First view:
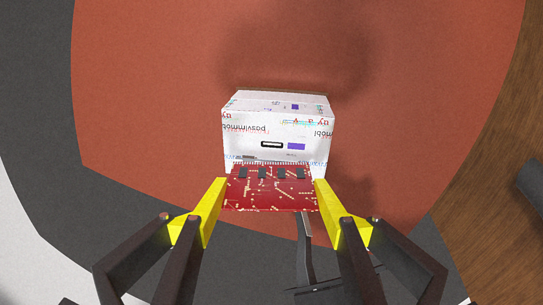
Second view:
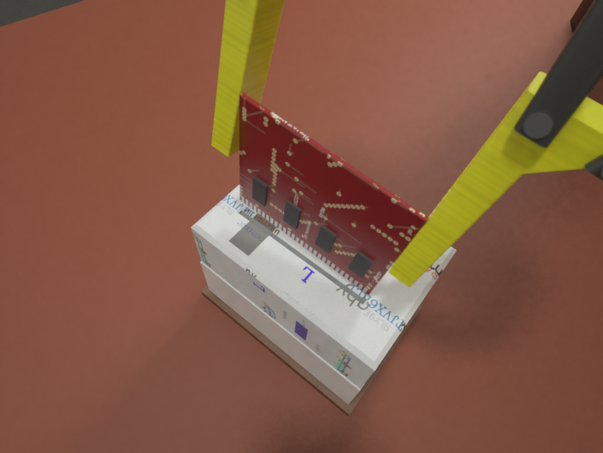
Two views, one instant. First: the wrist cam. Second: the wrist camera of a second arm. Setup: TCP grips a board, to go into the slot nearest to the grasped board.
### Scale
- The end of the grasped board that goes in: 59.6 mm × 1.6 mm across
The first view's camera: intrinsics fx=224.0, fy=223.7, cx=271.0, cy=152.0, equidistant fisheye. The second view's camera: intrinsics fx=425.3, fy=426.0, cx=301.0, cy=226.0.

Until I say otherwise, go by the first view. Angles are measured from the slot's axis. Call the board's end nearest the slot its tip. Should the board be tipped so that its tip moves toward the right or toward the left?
Its tip should move toward the right.
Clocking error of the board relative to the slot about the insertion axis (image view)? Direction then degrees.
CCW 1.6 deg
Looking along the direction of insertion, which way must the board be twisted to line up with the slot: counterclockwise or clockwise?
clockwise
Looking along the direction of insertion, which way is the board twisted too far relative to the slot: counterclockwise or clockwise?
counterclockwise
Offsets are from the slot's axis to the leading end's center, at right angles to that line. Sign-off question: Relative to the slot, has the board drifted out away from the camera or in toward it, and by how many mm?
In toward the camera, 2 mm
